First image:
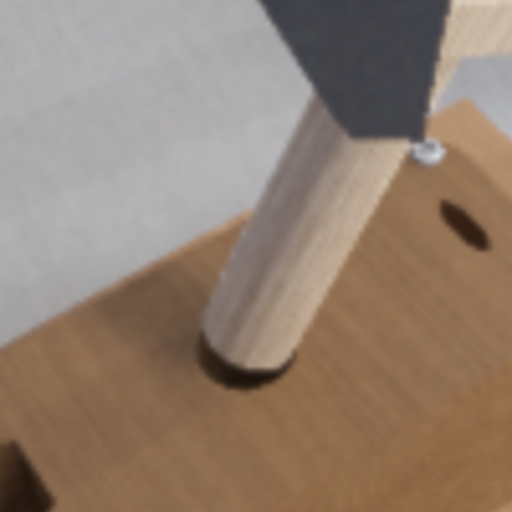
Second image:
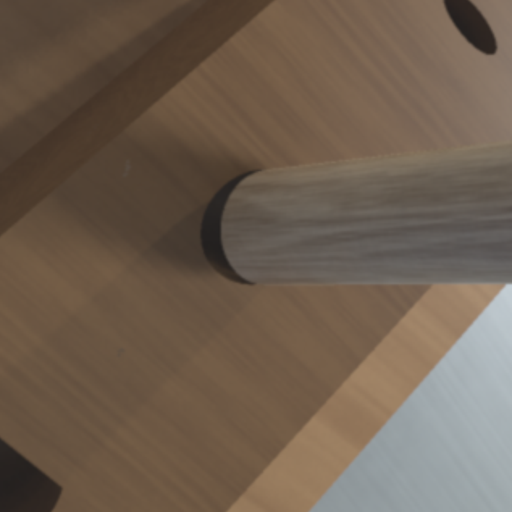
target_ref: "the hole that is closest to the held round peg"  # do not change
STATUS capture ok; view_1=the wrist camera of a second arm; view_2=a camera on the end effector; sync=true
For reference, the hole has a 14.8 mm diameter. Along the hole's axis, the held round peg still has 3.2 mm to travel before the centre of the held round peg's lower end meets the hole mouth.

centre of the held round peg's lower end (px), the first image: (248, 331)
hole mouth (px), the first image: (246, 348)
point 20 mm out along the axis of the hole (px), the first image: (234, 262)
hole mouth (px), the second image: (260, 226)
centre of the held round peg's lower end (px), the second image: (269, 226)
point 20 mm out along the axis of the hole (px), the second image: (302, 265)
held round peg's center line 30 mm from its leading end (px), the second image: (442, 215)
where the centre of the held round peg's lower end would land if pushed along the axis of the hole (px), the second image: (263, 221)
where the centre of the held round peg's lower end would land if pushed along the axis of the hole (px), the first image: (250, 344)
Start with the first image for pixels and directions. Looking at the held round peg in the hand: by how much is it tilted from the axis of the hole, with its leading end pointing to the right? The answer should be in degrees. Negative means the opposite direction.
-25
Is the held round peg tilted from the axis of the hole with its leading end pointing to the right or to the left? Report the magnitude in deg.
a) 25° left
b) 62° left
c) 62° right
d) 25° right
a
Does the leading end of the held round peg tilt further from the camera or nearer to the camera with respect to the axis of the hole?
nearer
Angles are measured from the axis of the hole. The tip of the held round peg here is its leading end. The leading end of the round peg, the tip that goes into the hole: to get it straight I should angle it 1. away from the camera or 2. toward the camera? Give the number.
1
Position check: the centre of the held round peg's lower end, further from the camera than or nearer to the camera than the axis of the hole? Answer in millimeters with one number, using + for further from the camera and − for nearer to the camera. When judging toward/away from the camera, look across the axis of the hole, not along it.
0.6
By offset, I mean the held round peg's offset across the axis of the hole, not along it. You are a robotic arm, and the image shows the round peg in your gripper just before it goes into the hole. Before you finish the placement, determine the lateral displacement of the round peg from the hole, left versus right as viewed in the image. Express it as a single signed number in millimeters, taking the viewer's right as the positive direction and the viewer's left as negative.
+0.6 mm
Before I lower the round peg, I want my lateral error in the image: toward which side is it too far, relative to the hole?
The right.
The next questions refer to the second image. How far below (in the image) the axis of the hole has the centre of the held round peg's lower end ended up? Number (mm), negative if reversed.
-0.7
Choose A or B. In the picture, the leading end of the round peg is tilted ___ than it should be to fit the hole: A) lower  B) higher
A
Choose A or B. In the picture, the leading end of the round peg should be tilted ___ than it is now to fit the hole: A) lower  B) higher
B
